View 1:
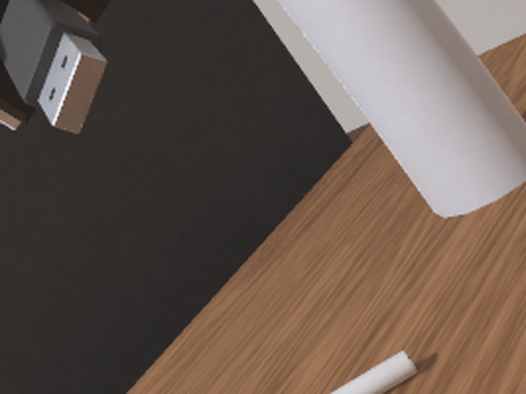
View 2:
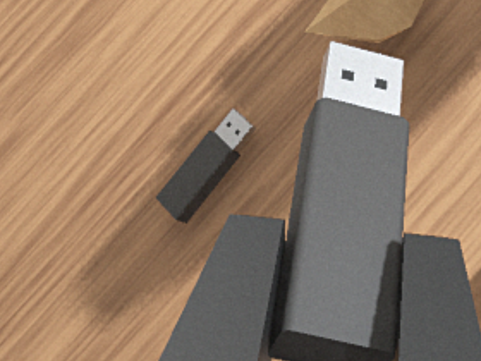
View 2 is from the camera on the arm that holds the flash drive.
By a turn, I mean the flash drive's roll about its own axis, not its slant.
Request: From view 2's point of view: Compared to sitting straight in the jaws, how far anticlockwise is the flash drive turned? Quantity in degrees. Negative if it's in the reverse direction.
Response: -14
